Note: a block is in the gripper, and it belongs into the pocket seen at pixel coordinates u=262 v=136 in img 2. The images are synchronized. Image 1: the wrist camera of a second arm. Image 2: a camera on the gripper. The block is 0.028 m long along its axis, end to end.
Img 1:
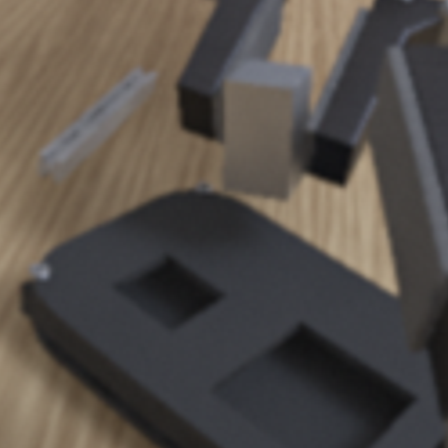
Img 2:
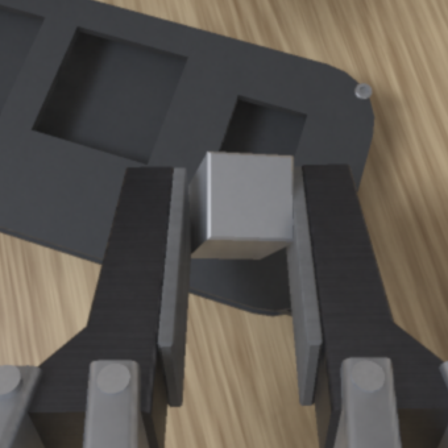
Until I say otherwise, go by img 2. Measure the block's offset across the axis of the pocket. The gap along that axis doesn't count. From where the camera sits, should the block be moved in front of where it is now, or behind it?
behind
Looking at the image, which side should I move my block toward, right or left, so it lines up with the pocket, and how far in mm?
Right, 8.8 mm
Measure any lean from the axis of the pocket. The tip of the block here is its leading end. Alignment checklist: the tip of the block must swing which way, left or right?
right
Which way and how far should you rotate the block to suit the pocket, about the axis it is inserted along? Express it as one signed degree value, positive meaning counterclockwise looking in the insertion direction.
-18°
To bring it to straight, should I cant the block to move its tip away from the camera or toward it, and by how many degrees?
Tip toward the camera, 4°
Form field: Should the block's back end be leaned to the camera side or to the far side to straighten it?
The back end should be leaned 4° to the far side.
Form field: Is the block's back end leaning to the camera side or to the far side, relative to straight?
The back end leans 4° to the camera side.
